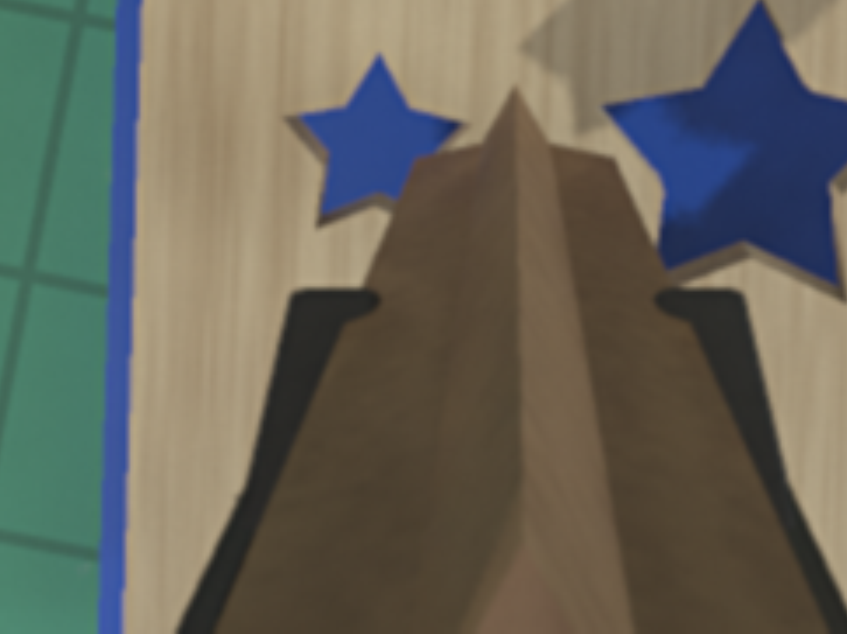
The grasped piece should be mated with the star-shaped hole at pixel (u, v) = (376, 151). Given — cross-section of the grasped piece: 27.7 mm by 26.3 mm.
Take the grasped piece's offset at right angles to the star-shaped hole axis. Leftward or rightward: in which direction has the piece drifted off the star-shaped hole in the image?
Rightward

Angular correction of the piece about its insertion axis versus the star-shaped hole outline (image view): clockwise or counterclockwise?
clockwise

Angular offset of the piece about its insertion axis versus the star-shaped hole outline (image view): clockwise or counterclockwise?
counterclockwise

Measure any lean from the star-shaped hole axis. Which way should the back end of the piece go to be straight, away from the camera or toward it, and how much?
Away from the camera, 8 degrees.

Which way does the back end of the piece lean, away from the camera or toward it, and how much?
Toward the camera, 8 degrees.

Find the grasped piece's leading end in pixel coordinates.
[515, 191]

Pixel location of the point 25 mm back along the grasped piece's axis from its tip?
[515, 245]

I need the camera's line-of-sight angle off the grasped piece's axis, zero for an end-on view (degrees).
13

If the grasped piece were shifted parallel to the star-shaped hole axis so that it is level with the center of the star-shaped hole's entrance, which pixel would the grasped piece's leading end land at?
[515, 163]

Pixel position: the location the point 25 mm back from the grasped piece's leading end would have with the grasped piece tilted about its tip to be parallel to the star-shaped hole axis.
[515, 278]
